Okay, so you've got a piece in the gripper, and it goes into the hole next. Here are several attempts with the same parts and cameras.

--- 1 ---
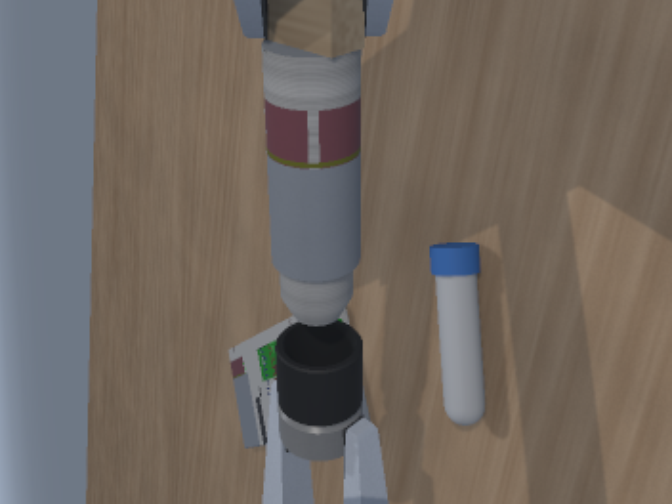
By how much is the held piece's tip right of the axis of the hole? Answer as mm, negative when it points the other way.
-0.2
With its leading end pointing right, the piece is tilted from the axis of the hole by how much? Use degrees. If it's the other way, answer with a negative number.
0
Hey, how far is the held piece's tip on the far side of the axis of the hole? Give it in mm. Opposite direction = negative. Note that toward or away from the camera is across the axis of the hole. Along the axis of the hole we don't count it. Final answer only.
0.0
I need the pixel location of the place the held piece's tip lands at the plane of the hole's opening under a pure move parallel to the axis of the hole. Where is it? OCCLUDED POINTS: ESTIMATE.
[318, 342]
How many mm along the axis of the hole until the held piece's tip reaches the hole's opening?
7.5 mm

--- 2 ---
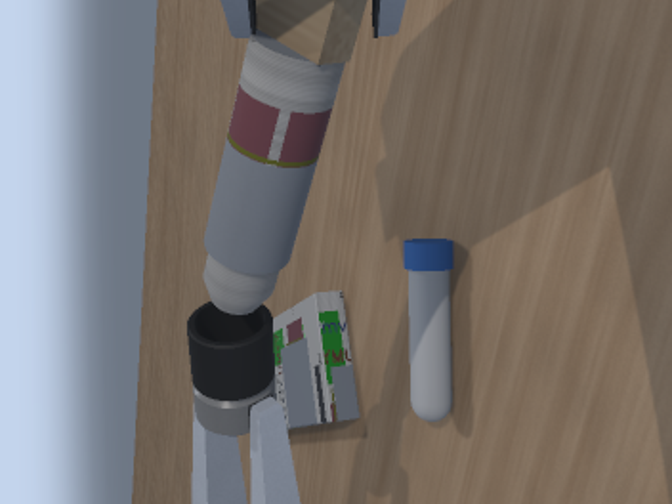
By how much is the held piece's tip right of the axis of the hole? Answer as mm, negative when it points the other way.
+1.2
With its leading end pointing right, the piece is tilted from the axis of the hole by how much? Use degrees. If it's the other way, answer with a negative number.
-15
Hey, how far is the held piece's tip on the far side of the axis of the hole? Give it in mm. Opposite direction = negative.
-4.0
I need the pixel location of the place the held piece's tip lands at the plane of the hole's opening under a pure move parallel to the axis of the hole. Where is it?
[236, 331]
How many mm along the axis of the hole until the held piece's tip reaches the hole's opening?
7.7 mm

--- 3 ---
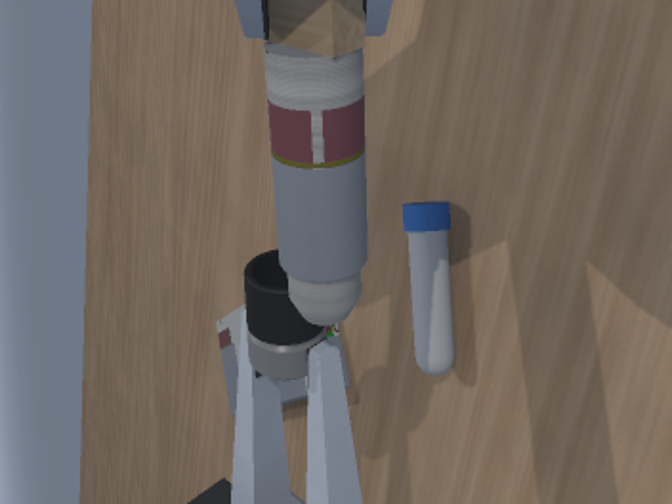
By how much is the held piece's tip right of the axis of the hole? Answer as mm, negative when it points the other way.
+8.2
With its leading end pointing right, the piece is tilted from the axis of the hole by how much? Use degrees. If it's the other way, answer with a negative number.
+2
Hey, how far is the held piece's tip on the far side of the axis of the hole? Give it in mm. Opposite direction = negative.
-16.1
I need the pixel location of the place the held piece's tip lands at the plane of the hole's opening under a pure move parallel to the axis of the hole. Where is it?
[326, 312]
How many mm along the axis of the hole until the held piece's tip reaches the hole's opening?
0.3 mm

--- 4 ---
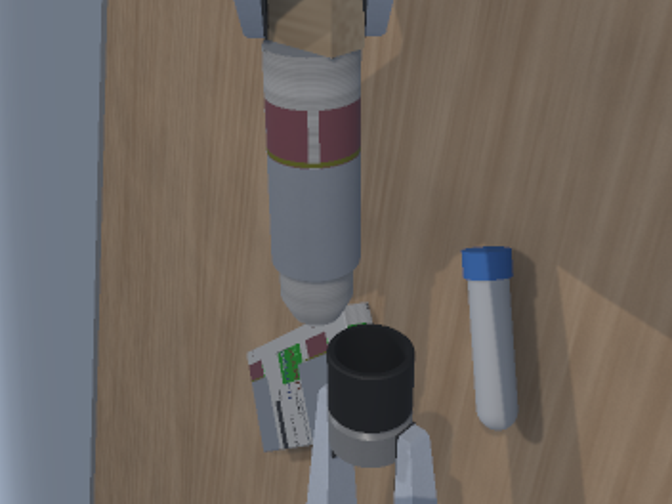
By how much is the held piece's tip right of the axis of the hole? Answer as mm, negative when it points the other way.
-10.4
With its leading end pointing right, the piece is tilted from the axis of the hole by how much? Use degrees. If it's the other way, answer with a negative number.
0
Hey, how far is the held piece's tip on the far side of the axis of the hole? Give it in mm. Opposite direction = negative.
+1.0
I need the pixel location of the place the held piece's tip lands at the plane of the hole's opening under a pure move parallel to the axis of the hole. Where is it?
[318, 346]
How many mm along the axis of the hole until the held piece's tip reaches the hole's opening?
8.4 mm

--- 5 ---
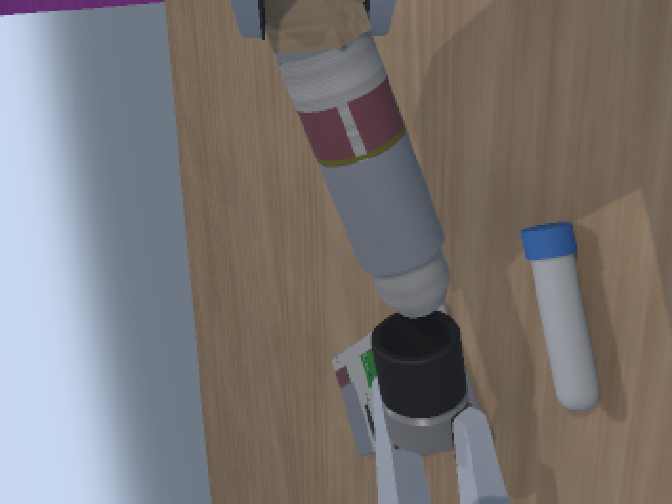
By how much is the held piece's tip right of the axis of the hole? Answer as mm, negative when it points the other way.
+2.1
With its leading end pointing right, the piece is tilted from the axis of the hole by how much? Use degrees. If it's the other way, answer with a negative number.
+11
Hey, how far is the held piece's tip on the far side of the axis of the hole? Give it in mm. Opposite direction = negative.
-0.5
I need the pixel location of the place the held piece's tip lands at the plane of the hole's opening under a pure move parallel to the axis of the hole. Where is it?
[425, 333]
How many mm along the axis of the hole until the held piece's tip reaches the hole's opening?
7.3 mm

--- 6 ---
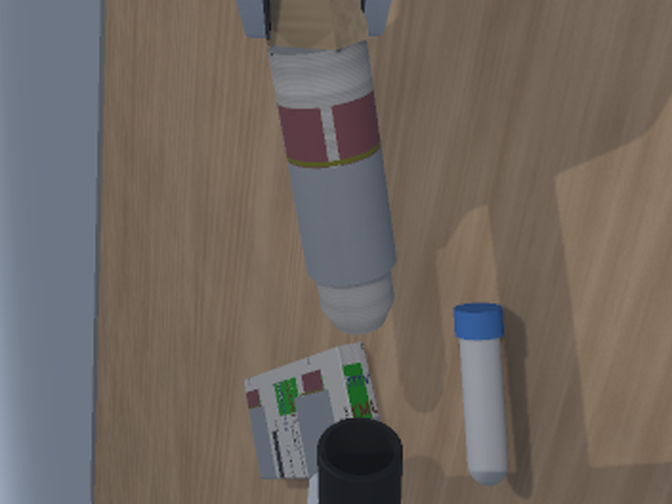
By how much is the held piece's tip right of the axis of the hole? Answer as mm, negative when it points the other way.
0.0
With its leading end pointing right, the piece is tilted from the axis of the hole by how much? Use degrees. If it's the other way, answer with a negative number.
+8
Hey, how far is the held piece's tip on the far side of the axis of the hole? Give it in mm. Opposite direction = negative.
+1.7
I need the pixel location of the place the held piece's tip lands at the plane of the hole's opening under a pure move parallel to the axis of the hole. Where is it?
[359, 440]
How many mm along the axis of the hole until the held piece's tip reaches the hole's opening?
29.9 mm

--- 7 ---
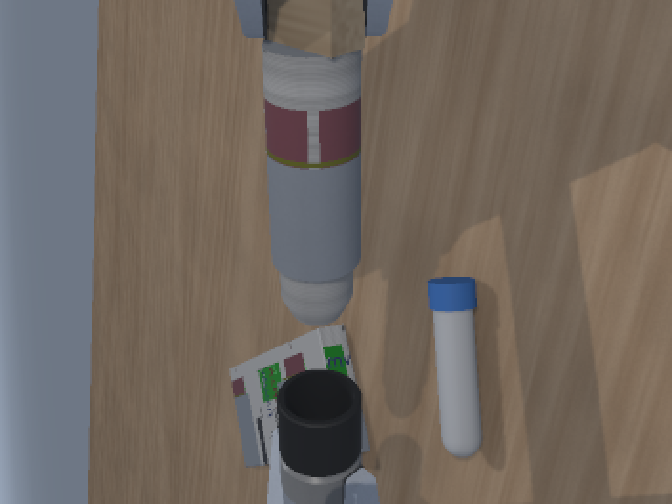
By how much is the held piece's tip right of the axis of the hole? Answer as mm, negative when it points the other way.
0.0
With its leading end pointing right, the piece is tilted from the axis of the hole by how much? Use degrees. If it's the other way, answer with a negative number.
0
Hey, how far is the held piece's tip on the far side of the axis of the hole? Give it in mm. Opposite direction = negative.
0.0
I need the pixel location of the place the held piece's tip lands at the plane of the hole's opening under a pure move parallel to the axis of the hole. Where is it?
[319, 395]
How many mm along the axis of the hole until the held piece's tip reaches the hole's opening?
20.8 mm

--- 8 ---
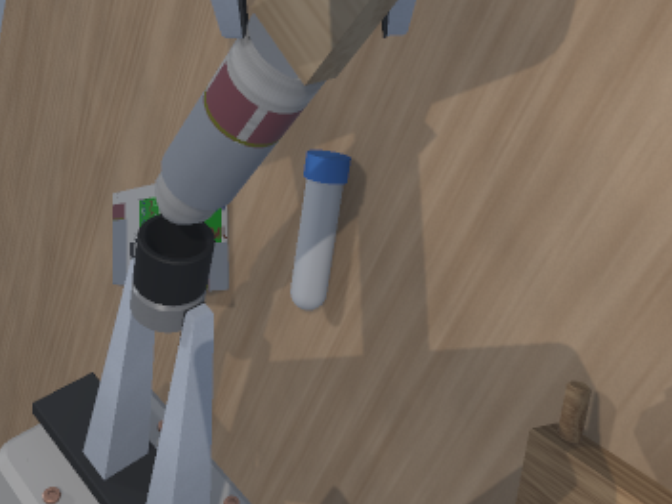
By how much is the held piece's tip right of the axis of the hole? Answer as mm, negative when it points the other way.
-0.6
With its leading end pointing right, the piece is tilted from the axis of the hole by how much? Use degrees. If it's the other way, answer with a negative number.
-16
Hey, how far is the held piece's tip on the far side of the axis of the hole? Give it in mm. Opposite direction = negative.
-3.8
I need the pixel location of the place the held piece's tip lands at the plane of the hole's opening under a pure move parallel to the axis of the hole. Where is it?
[172, 247]
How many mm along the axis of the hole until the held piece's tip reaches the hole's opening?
12.1 mm
